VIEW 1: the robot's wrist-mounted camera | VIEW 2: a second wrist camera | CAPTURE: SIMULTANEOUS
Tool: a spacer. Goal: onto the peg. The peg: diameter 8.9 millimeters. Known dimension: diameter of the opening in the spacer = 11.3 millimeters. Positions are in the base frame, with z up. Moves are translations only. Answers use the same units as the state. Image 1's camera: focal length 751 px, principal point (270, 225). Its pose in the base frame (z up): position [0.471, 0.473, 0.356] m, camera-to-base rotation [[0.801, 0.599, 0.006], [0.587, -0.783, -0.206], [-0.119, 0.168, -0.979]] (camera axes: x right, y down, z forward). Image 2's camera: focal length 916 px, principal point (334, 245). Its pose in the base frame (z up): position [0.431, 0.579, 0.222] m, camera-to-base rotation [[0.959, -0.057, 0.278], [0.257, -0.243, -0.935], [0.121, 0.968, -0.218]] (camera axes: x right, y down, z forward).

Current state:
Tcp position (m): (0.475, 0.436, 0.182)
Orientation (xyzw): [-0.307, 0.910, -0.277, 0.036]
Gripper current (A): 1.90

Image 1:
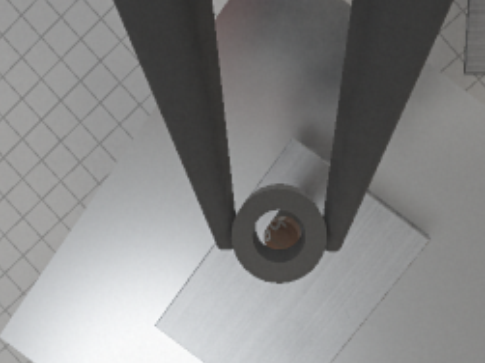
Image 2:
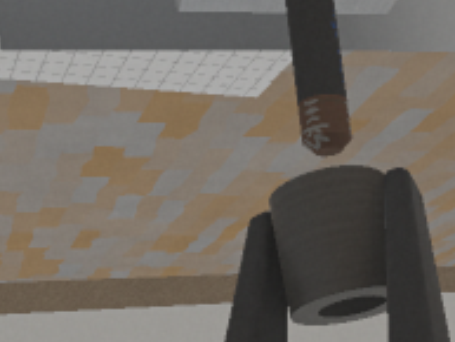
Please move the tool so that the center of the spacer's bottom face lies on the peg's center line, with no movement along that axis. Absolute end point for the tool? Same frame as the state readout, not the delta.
(0.477, 0.432, 0.182)
